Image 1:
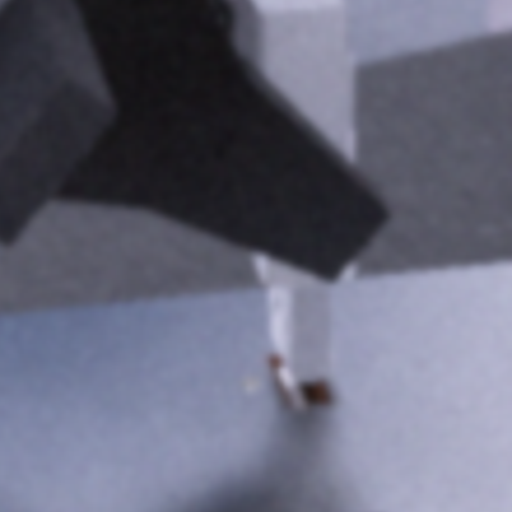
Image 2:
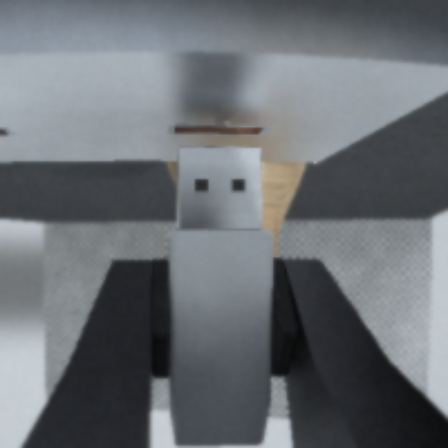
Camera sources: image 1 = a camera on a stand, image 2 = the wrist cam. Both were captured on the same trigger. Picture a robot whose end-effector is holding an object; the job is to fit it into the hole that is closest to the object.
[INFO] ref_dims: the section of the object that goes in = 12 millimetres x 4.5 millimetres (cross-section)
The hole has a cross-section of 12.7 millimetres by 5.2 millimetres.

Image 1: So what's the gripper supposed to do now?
It's lined up and straight, so push it straight in.
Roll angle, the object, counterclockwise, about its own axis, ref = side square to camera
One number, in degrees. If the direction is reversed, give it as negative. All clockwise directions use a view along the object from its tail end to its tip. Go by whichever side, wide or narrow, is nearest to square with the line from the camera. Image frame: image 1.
10
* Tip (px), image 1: (301, 357)
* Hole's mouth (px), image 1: (299, 379)
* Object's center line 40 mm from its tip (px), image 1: (291, 12)
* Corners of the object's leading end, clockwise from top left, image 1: (271, 335), (311, 331), (333, 380), (292, 385)
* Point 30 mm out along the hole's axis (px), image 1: (292, 127)
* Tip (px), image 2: (218, 148)
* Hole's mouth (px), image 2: (218, 130)
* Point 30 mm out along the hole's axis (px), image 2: (217, 336)
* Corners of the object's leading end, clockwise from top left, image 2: (177, 145), (261, 146), (256, 151), (176, 150)
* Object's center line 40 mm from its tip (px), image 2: (217, 420)
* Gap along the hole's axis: 3 mm
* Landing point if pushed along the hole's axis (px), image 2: (218, 130)
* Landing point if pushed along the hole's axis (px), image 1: (302, 379)
